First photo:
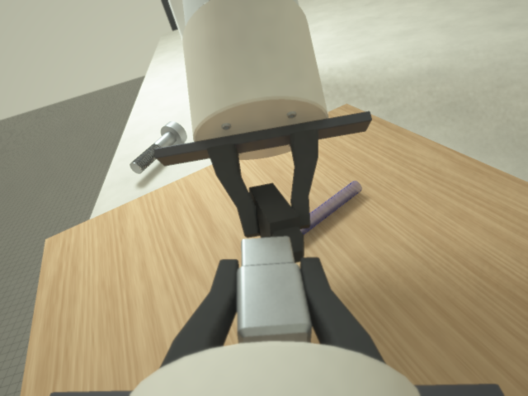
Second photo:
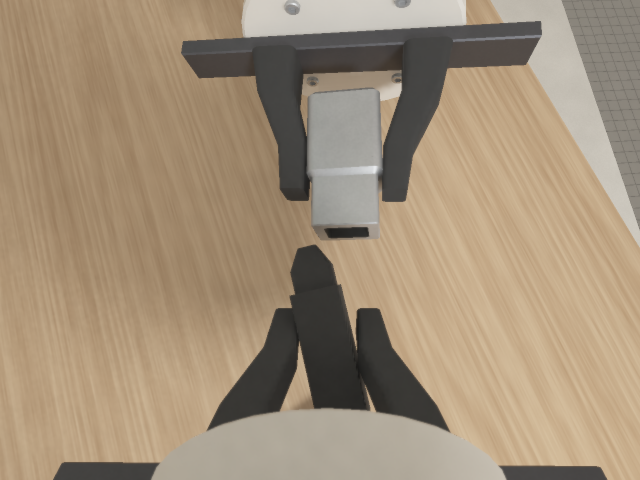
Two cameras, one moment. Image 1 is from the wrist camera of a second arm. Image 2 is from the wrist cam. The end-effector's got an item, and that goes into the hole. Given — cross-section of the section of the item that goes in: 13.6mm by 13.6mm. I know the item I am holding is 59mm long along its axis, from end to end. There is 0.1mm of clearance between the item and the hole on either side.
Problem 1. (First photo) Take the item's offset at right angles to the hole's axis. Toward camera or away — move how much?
7.1 mm toward the camera.
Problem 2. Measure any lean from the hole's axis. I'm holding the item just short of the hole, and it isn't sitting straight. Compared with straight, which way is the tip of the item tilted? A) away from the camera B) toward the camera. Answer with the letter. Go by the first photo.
B
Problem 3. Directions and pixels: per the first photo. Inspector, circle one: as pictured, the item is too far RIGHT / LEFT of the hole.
Right
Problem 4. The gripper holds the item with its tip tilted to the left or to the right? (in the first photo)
The tip is tilted to the right.
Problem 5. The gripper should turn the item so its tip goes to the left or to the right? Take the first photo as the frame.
So the tip goes to the left.
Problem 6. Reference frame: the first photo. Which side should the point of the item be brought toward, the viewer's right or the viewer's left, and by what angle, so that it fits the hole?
The viewer's left, 13°
